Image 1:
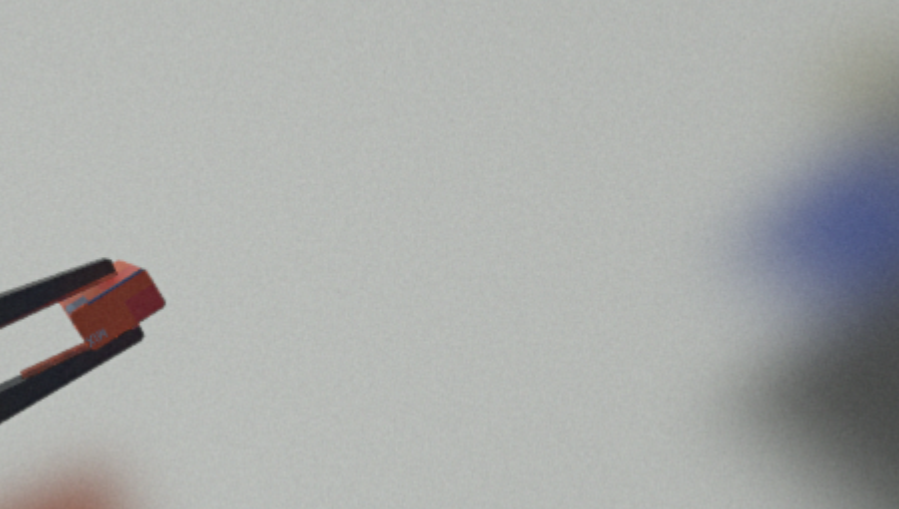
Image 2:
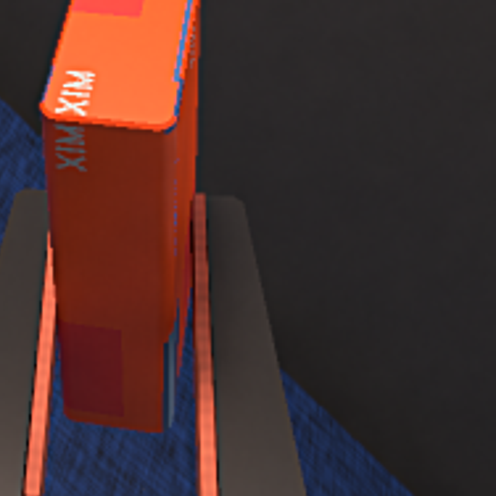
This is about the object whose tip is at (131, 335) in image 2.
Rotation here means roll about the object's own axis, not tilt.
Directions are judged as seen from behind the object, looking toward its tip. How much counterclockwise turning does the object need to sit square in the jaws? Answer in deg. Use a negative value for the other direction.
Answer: 7
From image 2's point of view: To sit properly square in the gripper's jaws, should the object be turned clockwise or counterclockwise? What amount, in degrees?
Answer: counterclockwise, 7°
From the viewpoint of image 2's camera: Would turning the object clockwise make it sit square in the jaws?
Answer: no
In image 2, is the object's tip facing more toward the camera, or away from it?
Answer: away
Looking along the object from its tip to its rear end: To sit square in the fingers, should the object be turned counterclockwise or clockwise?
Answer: clockwise
